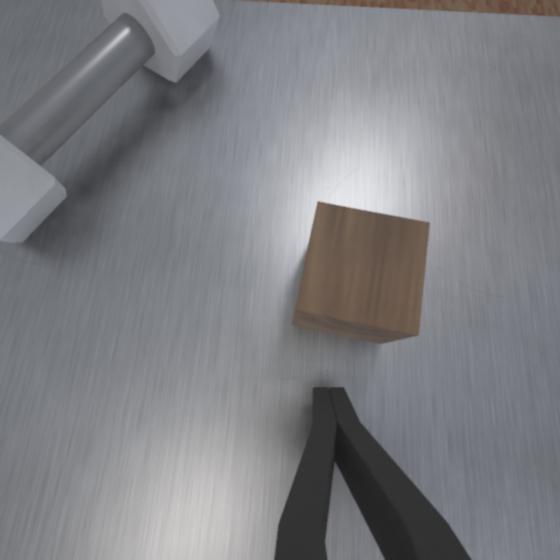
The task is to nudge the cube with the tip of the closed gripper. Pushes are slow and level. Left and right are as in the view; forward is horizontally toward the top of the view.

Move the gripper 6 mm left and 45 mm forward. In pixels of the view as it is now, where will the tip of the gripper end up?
[313, 313]

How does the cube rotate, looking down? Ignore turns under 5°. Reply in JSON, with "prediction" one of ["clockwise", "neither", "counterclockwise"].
{"prediction": "clockwise"}

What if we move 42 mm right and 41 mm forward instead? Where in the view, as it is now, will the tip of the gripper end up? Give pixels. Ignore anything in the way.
[405, 320]

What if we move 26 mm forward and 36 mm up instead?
[337, 346]

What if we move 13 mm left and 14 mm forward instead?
[299, 376]

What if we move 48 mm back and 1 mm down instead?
[331, 520]

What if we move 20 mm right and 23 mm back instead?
[372, 458]
